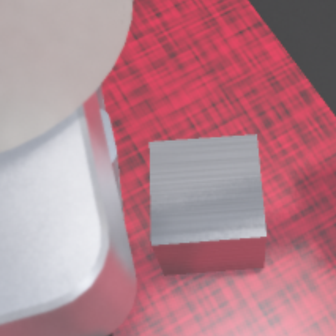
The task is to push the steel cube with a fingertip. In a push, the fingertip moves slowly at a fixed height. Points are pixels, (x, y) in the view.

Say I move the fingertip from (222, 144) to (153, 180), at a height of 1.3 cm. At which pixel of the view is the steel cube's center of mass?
(209, 207)

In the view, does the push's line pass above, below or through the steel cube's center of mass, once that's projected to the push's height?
Above it

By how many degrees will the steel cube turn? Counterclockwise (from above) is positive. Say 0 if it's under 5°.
21
